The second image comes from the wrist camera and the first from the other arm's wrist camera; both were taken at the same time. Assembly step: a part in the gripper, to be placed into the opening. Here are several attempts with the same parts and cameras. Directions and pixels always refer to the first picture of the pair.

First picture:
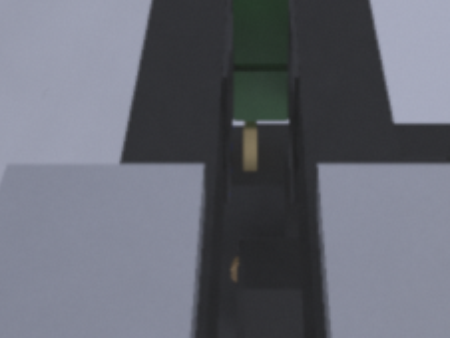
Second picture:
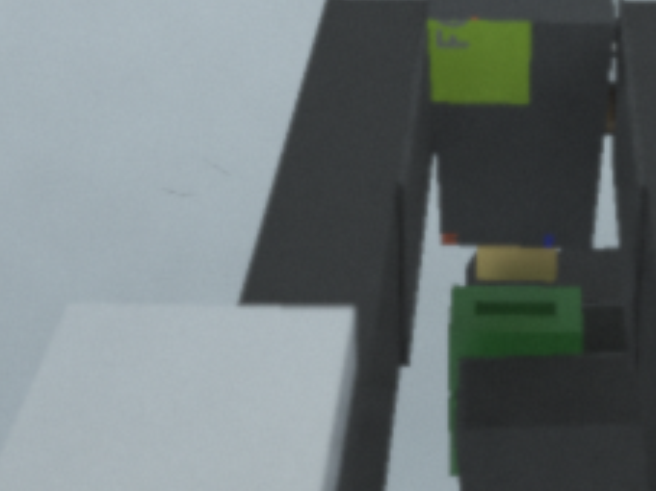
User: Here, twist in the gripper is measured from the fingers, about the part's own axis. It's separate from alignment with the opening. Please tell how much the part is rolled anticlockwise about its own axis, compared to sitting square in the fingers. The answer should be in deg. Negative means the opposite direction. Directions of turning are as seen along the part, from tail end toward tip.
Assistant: 0
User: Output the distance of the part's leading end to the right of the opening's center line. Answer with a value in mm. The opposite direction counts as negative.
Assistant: -2
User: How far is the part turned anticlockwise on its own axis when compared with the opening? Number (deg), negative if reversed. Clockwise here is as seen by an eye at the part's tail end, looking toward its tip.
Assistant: 0
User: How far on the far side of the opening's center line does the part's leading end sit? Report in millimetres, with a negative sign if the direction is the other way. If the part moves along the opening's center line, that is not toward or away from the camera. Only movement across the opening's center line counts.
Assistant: 0

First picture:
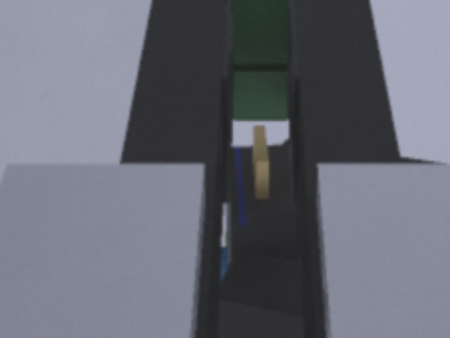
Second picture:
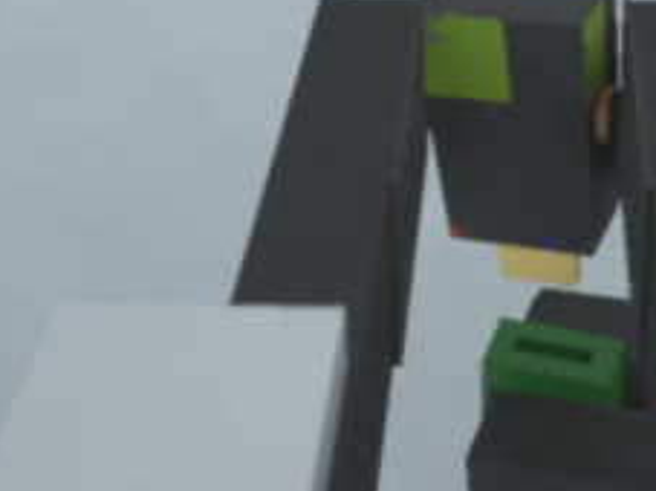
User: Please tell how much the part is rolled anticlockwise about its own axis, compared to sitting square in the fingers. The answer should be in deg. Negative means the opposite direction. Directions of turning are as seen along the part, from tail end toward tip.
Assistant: -19
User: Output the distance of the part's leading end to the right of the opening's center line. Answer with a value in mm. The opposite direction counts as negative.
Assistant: 0
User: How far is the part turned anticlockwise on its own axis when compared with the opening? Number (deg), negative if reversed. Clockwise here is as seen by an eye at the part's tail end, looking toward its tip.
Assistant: -4
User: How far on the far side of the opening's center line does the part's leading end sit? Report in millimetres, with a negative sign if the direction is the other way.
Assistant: 2

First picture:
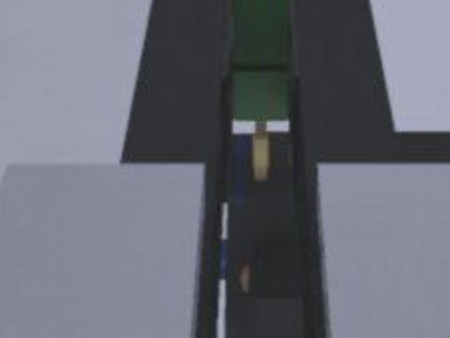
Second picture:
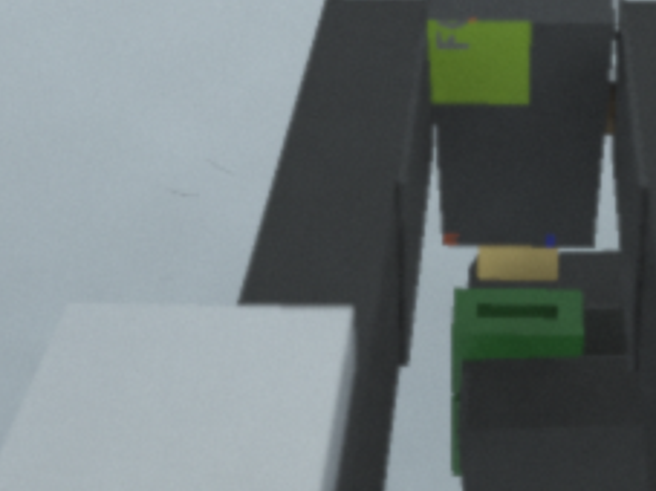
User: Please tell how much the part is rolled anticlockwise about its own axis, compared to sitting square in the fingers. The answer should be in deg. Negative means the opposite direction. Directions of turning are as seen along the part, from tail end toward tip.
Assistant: 0
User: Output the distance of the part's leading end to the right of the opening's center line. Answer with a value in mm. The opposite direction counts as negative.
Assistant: 0
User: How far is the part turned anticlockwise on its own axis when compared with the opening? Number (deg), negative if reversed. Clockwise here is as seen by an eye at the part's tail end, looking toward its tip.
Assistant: 0
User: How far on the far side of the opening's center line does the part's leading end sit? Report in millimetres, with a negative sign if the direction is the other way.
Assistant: 0

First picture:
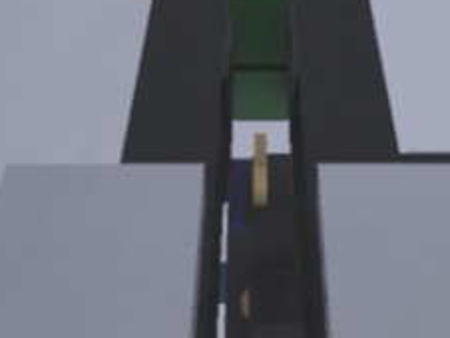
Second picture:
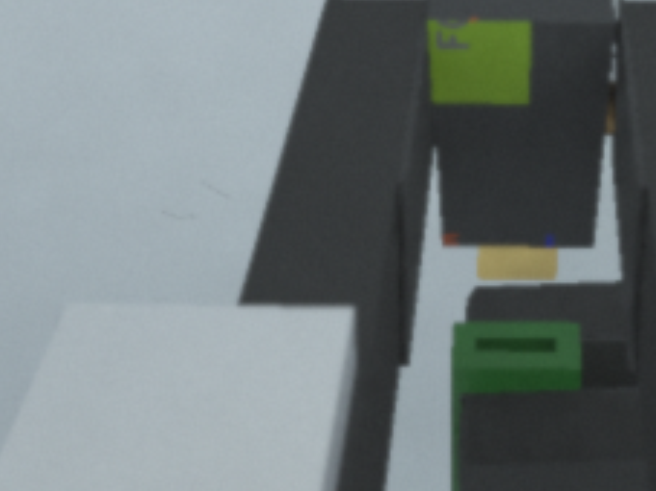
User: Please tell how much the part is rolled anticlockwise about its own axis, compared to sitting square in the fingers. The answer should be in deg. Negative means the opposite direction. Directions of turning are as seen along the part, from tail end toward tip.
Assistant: 1
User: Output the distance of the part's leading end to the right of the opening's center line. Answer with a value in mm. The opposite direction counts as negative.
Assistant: 0
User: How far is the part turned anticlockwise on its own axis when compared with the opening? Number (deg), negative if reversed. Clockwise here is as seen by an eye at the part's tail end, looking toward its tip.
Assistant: 0
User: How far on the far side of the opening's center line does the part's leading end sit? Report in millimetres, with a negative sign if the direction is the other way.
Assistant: 0

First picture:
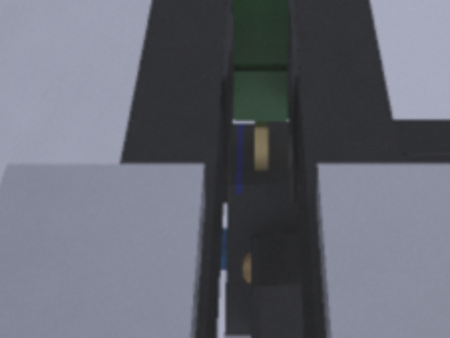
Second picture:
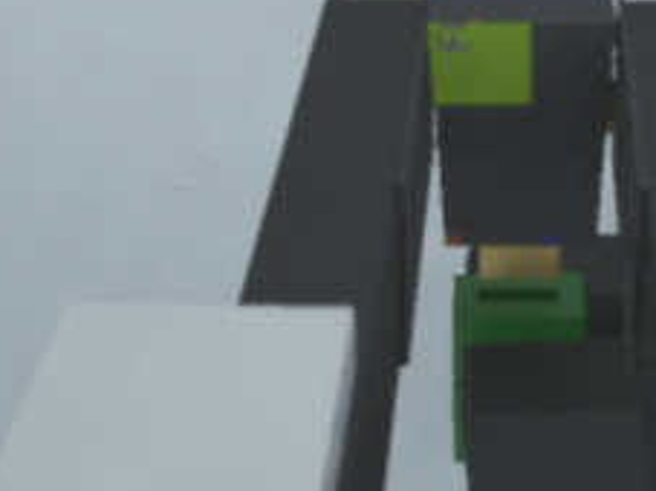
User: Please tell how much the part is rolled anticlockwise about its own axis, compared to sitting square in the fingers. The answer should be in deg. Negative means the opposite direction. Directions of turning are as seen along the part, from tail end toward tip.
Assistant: 1
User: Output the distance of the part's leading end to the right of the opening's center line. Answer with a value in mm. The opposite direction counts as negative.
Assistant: 0
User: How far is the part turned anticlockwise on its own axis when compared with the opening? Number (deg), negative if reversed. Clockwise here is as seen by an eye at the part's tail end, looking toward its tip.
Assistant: 0
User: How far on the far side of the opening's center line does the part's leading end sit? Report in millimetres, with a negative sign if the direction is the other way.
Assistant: 0
